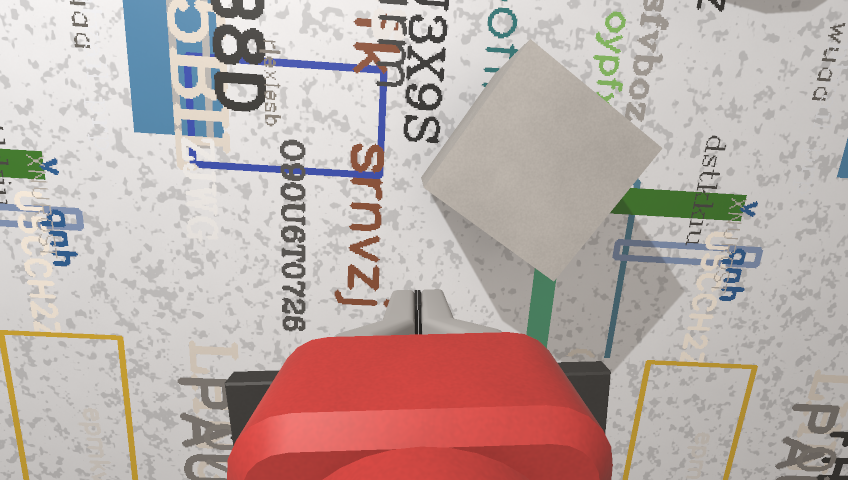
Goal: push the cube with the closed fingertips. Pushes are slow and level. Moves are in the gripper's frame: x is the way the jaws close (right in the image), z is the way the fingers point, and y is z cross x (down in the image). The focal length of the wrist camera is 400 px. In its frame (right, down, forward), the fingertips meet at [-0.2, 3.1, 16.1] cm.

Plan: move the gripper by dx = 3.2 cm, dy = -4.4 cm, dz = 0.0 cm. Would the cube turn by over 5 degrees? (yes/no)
no

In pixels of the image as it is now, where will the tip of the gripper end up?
[500, 204]

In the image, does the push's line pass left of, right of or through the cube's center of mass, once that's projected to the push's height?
Through it

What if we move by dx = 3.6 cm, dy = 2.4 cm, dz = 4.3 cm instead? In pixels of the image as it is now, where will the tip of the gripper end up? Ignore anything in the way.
[487, 323]

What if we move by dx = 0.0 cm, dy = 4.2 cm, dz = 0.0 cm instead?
[420, 408]

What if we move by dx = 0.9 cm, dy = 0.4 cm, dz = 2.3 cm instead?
[438, 303]
